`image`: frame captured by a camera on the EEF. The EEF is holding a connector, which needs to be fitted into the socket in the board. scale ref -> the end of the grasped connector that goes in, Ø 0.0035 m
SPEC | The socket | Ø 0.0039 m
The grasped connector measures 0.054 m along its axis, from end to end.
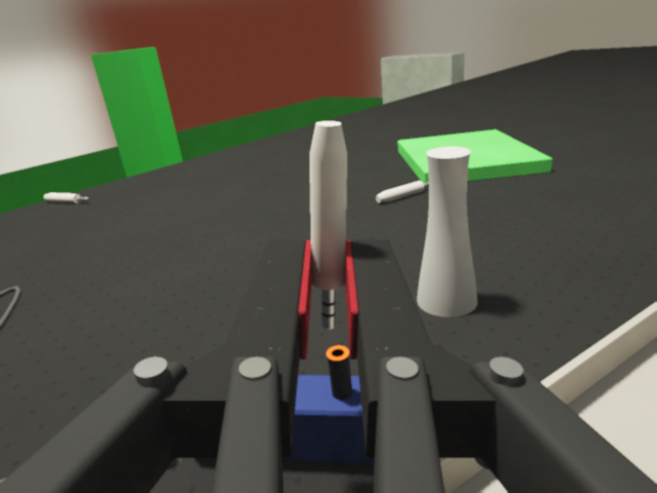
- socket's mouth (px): x=337, y=353
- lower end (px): x=328, y=327
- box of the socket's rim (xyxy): [331, 348, 344, 357]
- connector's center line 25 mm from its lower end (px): x=328, y=243
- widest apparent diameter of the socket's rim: 13 px
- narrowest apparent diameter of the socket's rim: 8 px
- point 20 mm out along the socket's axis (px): x=331, y=294
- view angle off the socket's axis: 52 deg
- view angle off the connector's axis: 56 deg
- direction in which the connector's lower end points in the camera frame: [0.00, 0.91, 0.41]
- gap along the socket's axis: 12.0 mm
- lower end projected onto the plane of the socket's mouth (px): x=332, y=362
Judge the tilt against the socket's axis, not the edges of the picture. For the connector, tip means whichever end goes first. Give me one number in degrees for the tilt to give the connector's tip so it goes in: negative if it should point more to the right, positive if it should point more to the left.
-6°
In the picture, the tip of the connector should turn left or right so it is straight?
right
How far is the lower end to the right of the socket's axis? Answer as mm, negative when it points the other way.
-1.7
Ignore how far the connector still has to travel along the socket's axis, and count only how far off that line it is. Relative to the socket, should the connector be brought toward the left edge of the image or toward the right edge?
It should be brought toward the right edge.
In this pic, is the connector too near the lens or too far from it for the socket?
Too near
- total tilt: 6 deg
